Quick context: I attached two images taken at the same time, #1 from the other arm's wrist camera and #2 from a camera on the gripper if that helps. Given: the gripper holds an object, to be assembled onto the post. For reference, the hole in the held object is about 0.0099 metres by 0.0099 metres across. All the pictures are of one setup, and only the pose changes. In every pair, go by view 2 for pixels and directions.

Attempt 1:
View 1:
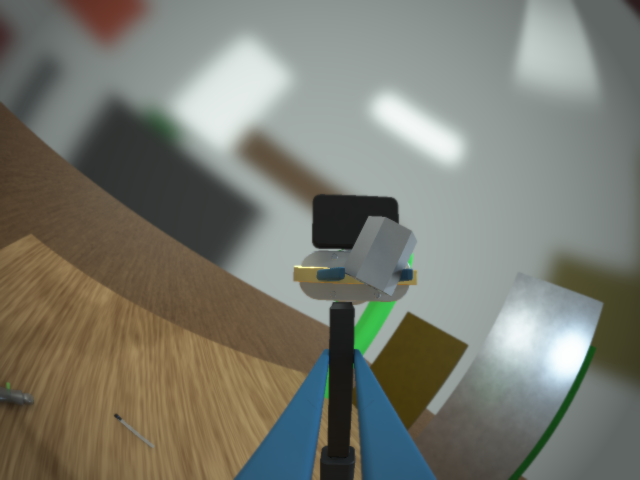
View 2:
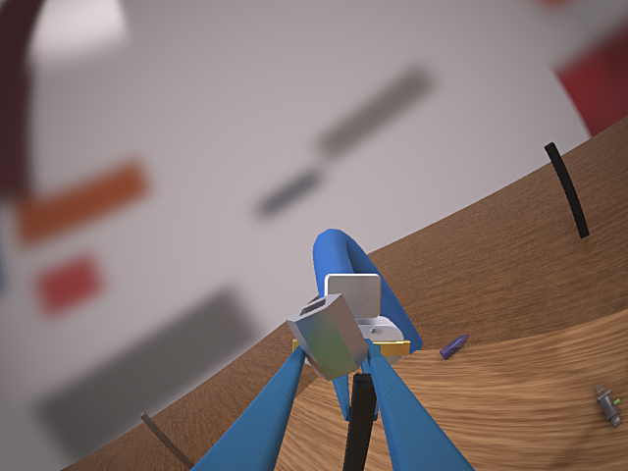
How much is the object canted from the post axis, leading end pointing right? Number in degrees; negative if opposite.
27

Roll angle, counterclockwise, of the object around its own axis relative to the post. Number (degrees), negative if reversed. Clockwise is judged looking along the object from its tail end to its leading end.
1
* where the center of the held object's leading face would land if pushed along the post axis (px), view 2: (341, 378)
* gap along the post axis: 7.1 mm

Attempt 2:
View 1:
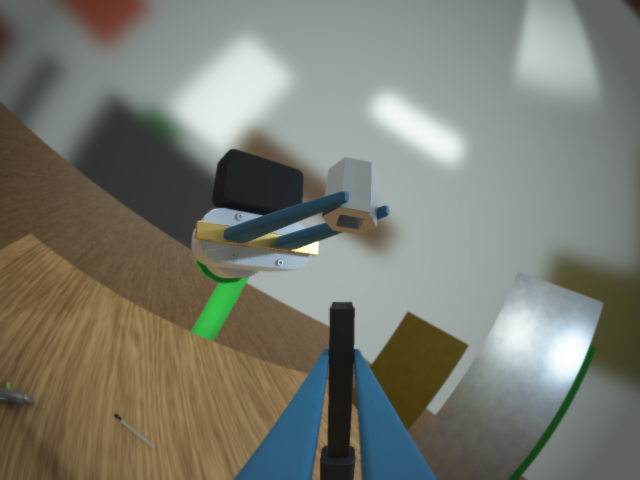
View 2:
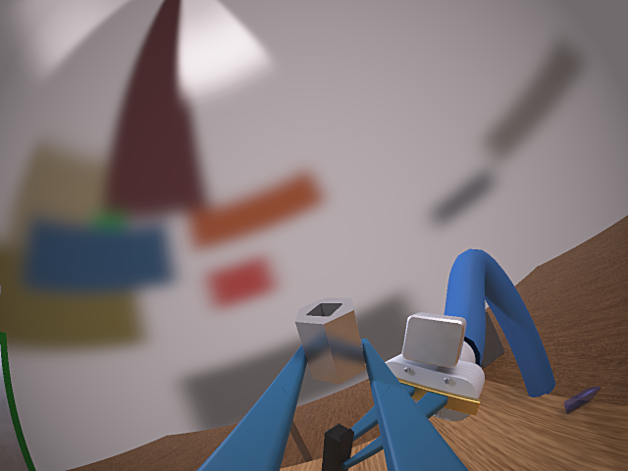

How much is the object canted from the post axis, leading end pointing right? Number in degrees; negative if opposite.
14

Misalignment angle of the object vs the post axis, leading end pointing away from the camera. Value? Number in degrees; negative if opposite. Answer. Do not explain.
9

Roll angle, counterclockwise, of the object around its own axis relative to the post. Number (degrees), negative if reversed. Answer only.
11
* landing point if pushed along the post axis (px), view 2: (334, 426)
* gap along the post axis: 31.8 mm

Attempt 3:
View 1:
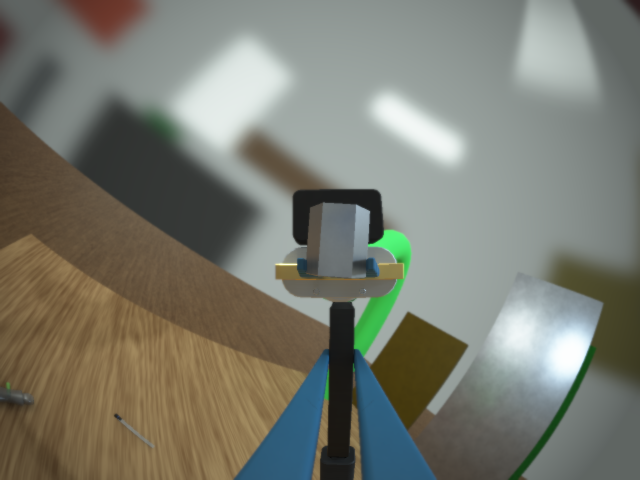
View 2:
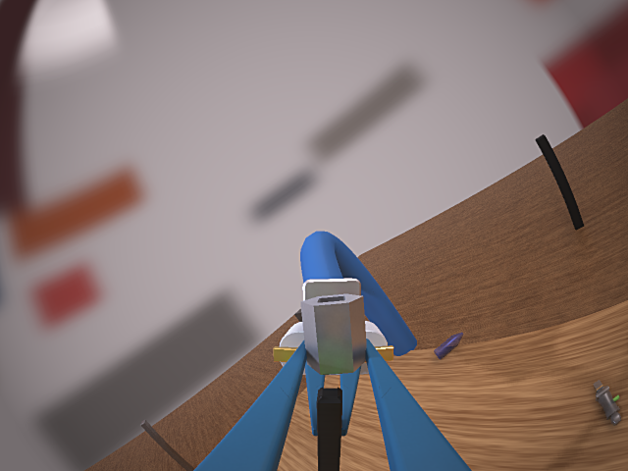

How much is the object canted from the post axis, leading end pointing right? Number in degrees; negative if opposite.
4

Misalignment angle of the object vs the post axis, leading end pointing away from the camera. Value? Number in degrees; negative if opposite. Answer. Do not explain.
-4

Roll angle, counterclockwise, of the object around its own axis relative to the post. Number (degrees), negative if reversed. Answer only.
0
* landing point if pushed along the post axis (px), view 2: (336, 385)
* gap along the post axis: 10.5 mm

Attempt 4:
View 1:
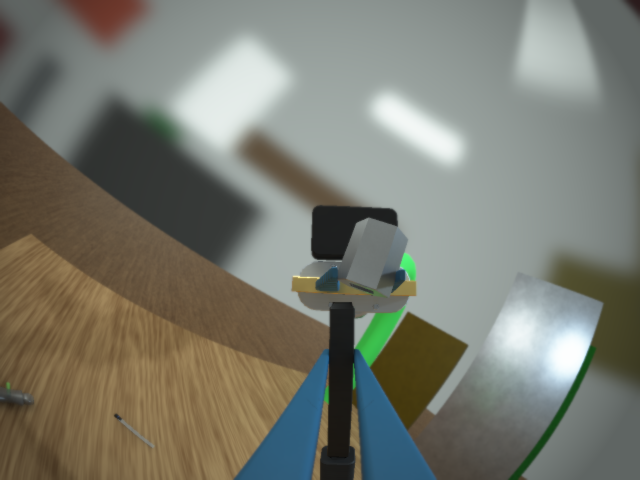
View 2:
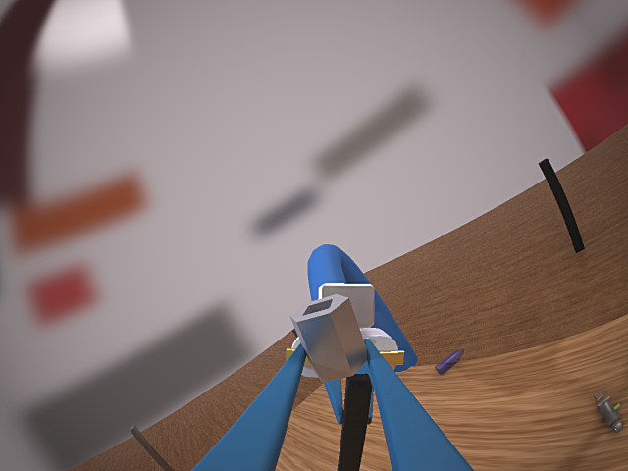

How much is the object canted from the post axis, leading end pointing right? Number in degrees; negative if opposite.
20

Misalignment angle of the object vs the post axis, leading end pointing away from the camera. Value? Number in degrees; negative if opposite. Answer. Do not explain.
9

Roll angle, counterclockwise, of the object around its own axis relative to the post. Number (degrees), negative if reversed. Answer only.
-8
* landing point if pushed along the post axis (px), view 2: (339, 377)
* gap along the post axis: 5.5 mm

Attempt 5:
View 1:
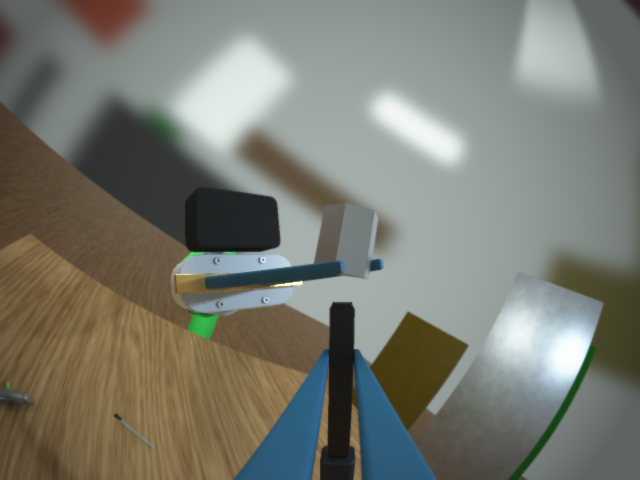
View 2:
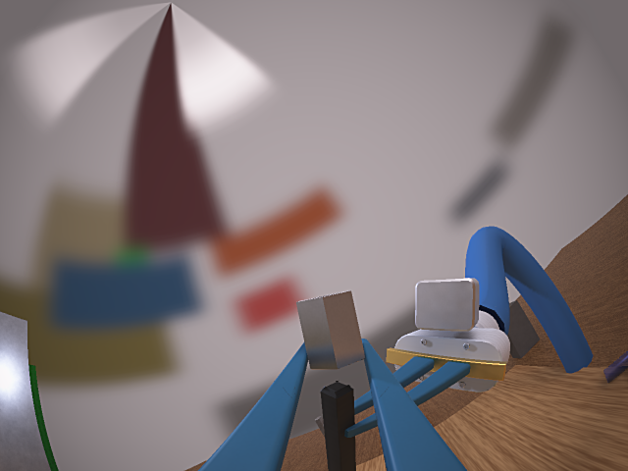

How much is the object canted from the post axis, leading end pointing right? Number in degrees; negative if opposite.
7

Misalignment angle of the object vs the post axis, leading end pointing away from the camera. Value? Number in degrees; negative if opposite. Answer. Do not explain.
-8

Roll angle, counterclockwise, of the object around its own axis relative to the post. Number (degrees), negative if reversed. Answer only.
16
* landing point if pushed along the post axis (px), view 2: (339, 385)
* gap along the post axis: 10.9 mm

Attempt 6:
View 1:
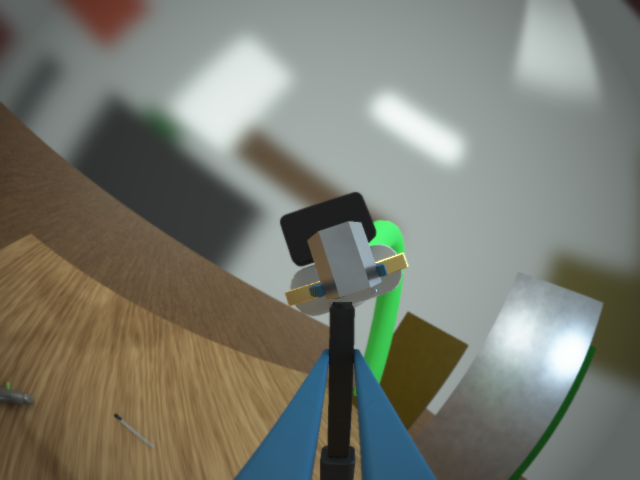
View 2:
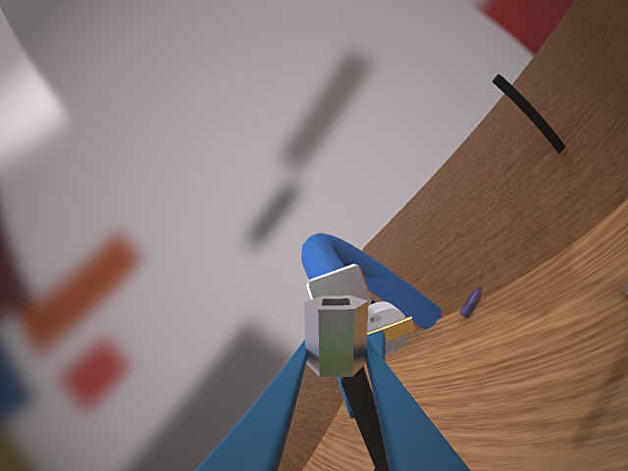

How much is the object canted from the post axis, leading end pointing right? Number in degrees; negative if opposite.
-18

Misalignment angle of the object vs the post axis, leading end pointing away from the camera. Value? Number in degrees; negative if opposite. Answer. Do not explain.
3

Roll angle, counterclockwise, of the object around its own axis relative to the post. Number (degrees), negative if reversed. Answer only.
0
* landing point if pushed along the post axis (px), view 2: (339, 373)
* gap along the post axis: 4.2 mm
